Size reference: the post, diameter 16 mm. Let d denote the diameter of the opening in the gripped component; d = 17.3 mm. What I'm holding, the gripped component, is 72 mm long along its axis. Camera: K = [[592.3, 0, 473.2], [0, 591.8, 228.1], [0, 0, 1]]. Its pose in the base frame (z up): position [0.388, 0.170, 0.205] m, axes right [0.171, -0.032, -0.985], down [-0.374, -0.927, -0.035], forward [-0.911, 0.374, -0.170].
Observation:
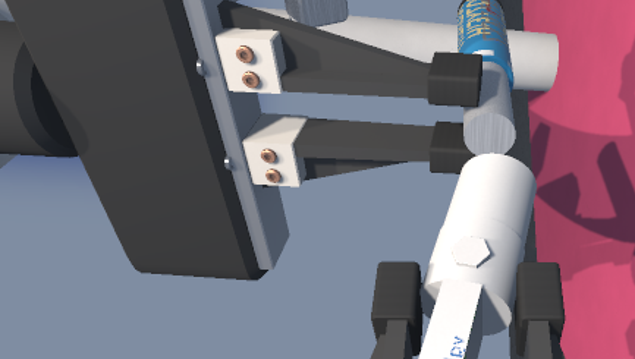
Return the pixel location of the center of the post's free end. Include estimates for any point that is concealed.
(489, 136)
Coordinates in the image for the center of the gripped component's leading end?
(498, 182)
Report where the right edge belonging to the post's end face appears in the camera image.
(515, 133)
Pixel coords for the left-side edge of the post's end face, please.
(463, 138)
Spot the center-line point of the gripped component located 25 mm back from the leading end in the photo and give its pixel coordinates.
(480, 247)
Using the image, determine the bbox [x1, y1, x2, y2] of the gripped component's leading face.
[461, 152, 536, 209]
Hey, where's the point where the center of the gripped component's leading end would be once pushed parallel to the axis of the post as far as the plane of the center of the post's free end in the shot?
(495, 148)
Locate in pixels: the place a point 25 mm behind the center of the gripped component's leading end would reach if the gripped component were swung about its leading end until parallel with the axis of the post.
(503, 238)
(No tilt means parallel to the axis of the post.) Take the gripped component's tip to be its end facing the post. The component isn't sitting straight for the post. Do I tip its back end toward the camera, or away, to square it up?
Toward
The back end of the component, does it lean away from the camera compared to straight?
Yes
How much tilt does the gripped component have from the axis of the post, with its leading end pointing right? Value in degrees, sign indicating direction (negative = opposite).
14.0
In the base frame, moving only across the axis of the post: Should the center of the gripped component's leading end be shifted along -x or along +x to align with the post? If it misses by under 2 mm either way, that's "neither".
+x
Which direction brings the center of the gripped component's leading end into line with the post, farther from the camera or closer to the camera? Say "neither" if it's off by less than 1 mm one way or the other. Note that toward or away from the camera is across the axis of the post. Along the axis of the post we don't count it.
closer
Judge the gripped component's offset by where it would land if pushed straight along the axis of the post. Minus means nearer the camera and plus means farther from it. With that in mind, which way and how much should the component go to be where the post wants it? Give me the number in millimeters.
-4 mm
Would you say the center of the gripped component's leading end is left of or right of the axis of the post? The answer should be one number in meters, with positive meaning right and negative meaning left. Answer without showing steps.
0.001
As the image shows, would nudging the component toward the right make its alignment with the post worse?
Yes
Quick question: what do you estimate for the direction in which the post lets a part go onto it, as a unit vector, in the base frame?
[-0.46, 0.88, -0.09]
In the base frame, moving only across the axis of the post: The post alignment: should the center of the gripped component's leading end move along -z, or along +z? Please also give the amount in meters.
0.002 m +z
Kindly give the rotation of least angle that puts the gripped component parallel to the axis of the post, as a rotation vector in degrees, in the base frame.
[10, 6, 11]
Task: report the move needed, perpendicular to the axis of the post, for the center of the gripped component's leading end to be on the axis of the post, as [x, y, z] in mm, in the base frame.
[3.5, 2.1, 2.4]
